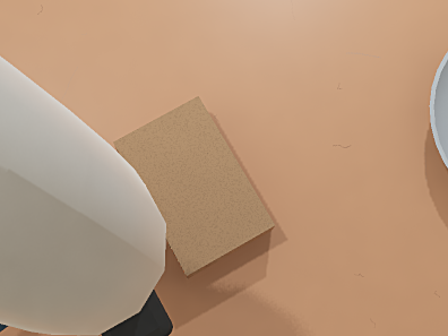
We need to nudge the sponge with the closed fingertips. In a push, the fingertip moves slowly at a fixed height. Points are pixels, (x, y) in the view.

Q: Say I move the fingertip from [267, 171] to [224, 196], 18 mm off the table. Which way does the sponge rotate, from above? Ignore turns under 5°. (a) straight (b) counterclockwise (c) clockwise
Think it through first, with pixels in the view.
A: In the view, it goes mostly left.
The center of mass is at [193, 187].
The push's line passes below the center of mass.
Pushing left, below the center of mass, turns it clockwise.
Answer: c
